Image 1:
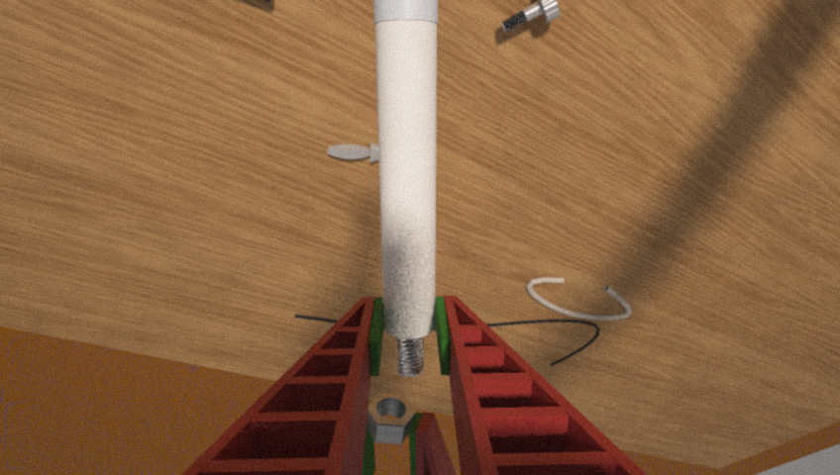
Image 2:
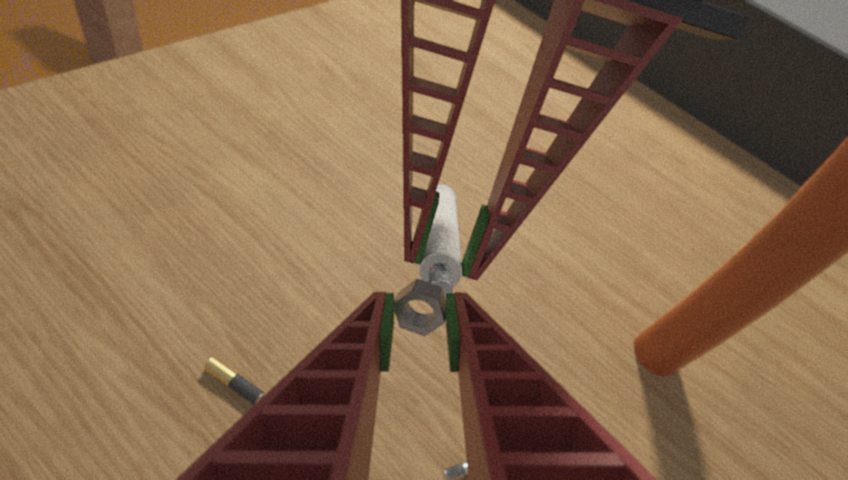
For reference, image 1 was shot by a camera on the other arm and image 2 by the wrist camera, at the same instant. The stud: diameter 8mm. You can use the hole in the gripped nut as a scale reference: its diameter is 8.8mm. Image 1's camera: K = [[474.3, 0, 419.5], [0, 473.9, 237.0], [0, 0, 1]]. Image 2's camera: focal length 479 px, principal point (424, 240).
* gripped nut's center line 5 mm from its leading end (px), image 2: (419, 310)

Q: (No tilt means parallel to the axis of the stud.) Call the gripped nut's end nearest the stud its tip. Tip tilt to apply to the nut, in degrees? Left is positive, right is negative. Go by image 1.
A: +8°

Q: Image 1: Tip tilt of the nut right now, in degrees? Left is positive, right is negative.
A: -8°
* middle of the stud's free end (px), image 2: (440, 291)
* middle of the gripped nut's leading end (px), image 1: (391, 408)
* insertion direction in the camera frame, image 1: [0.00, -0.96, -0.29]
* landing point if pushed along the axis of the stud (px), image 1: (390, 373)
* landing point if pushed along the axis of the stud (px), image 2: (424, 281)
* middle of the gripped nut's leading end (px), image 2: (423, 300)

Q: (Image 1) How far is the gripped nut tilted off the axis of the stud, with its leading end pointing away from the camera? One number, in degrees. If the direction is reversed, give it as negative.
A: -7

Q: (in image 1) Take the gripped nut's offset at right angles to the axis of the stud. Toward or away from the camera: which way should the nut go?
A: Away from the camera

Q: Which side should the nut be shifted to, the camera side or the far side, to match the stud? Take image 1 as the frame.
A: The far side, 2 mm.
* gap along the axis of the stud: 12 mm
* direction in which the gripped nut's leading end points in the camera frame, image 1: [0.15, -0.91, -0.39]
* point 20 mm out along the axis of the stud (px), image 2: (440, 327)
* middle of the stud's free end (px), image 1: (410, 369)
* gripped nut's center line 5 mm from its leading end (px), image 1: (389, 421)

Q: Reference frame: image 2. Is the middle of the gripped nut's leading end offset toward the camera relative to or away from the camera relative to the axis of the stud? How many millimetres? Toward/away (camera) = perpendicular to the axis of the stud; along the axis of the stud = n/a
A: toward, 3 mm

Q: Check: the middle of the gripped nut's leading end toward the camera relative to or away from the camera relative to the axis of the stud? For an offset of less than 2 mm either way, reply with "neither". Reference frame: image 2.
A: toward

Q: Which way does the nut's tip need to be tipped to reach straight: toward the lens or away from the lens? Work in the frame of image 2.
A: Away from the lens, by 4°.

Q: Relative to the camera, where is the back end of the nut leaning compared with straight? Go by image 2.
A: Away from the camera
